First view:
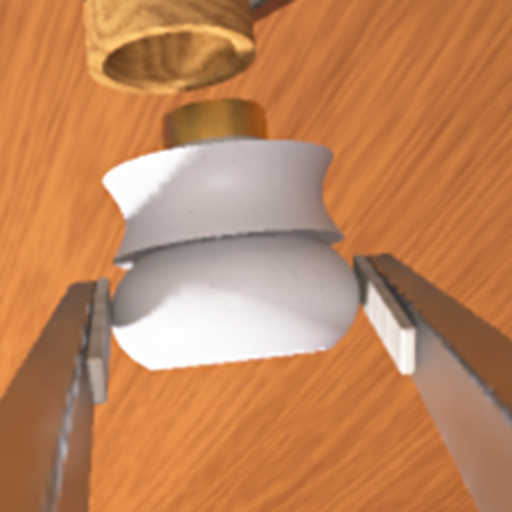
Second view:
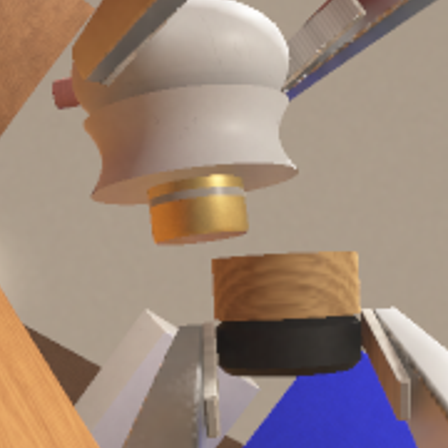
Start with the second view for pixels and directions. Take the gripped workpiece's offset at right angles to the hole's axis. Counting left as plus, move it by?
-17 mm
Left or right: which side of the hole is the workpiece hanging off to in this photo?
left
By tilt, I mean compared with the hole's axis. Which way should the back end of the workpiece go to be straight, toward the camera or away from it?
Toward the camera, by 2°.
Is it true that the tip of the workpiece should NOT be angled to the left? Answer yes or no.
no
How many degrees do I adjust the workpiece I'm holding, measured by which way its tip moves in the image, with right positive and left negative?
-4°
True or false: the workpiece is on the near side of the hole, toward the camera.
False
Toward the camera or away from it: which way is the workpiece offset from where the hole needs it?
Away
